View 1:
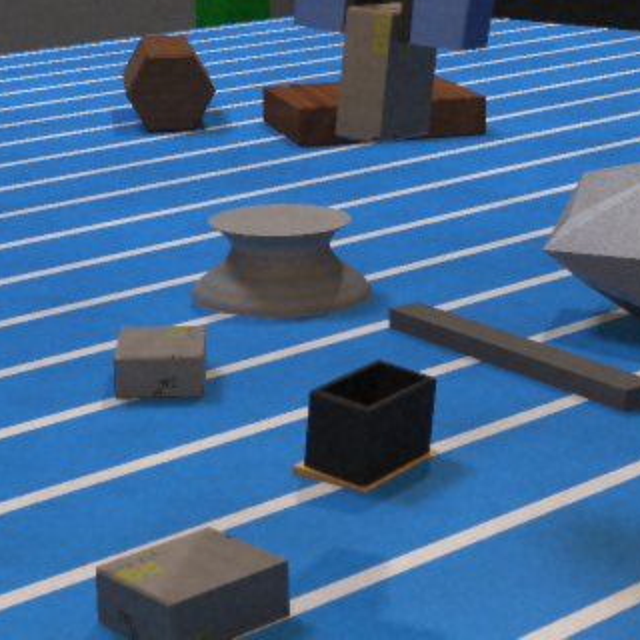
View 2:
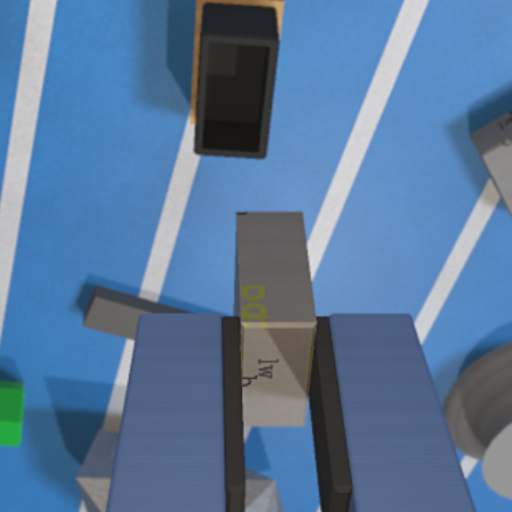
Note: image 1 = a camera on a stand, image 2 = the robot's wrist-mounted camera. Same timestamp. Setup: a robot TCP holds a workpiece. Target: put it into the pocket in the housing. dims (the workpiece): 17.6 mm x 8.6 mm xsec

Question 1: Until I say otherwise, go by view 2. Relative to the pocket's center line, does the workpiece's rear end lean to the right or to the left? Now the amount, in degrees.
Right, 1°
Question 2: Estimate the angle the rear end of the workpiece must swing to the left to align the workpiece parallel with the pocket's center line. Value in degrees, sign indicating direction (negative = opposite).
+1
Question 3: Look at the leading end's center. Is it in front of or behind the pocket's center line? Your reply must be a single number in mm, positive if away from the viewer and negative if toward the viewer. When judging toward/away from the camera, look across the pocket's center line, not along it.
+3.6
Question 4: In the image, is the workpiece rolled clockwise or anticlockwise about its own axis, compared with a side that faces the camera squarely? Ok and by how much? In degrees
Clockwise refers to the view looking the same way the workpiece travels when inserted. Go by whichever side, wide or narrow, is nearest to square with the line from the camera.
Clockwise, 6°
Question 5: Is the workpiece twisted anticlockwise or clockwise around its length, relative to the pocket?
Anticlockwise
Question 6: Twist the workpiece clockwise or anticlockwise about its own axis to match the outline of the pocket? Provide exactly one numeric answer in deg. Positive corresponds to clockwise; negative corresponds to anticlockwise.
+3
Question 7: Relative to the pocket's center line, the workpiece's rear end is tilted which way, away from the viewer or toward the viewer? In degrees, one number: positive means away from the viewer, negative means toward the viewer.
+4
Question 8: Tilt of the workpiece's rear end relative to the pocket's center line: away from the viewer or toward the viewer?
Away
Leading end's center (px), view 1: (382, 135)
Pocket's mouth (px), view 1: (374, 383)
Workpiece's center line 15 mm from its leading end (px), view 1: (391, 48)
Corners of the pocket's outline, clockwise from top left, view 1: (319, 390), (379, 362), (427, 377), (368, 406)
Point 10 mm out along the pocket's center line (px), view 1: (378, 330)
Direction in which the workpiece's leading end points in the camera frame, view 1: [-0.08, 0.98, 0.18]
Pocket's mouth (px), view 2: (234, 99)
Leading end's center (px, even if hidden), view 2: (266, 263)
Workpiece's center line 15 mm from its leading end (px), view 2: (271, 338)
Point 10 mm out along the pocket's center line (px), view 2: (234, 126)
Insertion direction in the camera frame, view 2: [0.03, -0.65, 0.76]
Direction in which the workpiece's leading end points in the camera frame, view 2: [0.00, -0.70, 0.71]
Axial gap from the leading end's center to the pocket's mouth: 43.4 mm
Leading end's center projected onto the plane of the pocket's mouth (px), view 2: (260, 118)
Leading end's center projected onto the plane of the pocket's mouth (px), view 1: (362, 372)
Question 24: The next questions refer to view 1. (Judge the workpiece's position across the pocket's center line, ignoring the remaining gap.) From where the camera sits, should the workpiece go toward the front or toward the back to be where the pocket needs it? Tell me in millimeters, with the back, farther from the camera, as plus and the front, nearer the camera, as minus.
-5.1 mm
